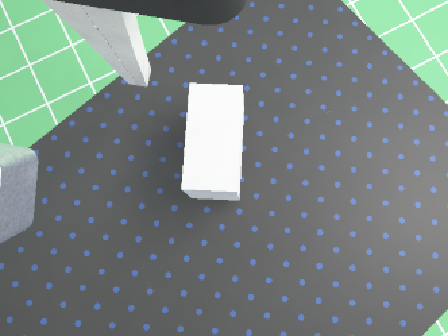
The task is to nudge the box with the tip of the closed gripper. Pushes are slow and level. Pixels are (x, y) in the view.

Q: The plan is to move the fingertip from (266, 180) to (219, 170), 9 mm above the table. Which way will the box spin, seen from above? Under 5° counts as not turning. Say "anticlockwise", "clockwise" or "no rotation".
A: clockwise

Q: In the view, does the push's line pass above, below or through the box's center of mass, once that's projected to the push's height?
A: Below it

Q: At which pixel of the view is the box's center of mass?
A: (215, 144)

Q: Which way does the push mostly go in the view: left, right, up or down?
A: left
